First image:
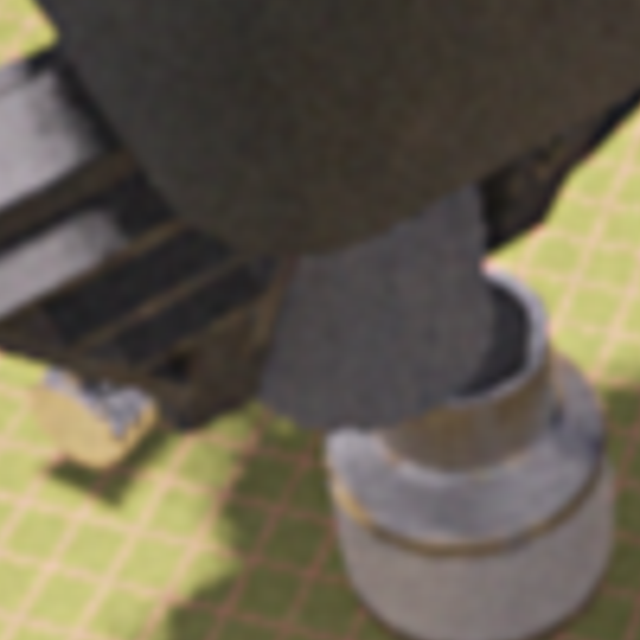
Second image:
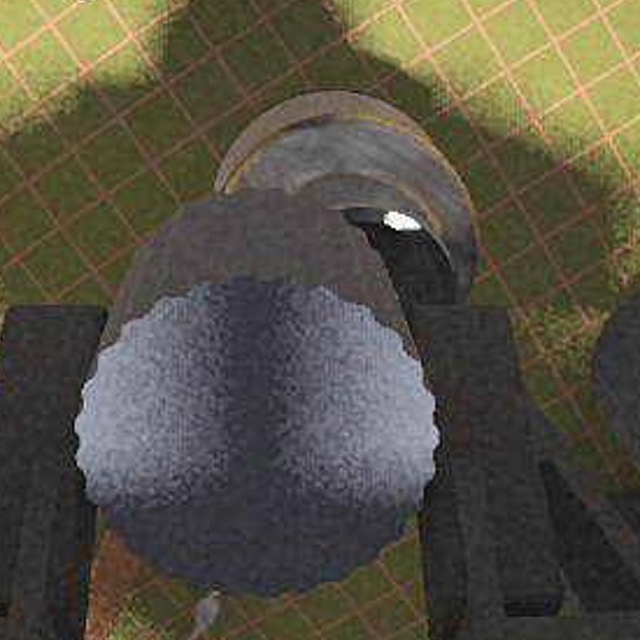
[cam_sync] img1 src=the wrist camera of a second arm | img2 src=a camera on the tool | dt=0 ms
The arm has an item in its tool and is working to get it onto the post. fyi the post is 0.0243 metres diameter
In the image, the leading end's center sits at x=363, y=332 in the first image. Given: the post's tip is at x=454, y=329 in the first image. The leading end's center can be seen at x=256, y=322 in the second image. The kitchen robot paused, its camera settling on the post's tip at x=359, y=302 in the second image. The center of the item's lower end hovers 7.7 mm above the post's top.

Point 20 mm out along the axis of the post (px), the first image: x=440, y=214
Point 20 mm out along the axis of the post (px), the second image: x=379, y=370
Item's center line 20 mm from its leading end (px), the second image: x=256, y=398
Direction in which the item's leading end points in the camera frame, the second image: [0.00, -0.37, 0.93]
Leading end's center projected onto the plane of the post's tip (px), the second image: x=256, y=298
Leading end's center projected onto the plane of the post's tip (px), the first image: x=370, y=375

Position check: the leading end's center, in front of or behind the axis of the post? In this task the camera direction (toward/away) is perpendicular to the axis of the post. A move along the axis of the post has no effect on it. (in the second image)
In front

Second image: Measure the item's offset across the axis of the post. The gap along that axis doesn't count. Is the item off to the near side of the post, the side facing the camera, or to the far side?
near

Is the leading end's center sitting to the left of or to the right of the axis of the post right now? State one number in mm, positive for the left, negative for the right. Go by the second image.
12.0

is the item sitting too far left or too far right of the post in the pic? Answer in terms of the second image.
too far left

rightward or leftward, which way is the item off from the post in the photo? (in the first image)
leftward

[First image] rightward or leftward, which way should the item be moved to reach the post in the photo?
rightward
